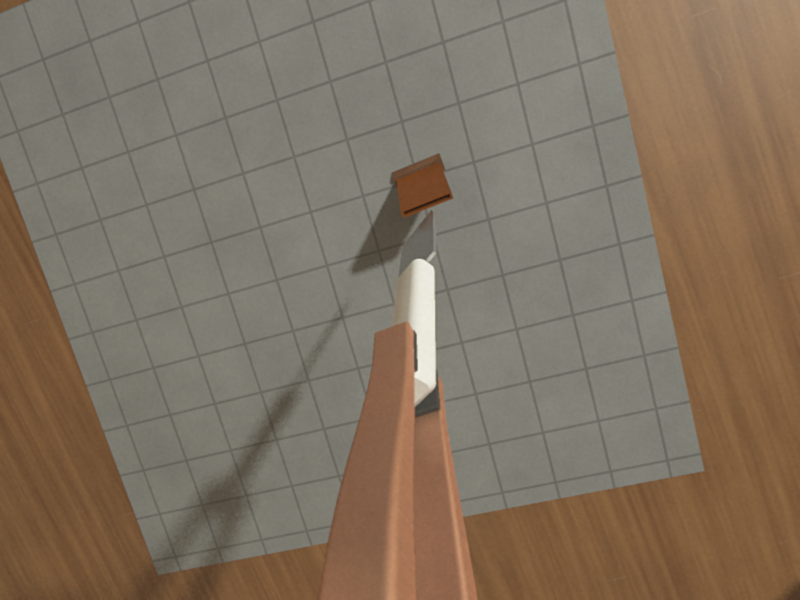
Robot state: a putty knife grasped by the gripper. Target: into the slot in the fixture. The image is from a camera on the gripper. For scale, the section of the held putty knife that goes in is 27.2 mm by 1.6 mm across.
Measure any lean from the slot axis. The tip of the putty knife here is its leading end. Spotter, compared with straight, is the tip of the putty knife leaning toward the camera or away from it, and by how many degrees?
Away from the camera, 2°
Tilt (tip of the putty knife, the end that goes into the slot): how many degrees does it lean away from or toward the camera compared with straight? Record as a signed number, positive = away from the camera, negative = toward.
2°
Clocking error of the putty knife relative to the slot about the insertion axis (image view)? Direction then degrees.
CCW 32 deg
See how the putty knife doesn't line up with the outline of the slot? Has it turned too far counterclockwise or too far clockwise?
counterclockwise
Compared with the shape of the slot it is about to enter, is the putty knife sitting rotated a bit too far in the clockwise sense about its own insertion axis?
No
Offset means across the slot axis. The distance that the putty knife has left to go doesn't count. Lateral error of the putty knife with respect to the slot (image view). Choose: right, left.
Left
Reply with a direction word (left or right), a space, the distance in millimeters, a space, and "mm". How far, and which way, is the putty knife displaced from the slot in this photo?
left 7.2 mm
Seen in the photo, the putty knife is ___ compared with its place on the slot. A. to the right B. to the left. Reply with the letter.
B
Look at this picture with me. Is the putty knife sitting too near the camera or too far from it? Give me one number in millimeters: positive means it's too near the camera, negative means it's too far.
-1.6 mm
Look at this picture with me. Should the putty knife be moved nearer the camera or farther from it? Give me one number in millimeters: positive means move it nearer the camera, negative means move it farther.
+1.6 mm
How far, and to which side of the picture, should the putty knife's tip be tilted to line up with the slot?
5° to the left
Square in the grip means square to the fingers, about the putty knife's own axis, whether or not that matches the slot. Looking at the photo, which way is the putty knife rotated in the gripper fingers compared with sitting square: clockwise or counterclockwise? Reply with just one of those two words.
counterclockwise
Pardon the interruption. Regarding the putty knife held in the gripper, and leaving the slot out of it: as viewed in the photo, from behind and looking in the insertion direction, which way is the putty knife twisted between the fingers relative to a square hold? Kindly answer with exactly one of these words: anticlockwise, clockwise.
anticlockwise
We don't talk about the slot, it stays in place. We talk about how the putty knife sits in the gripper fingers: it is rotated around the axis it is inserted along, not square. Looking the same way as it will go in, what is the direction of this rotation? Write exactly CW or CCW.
CCW
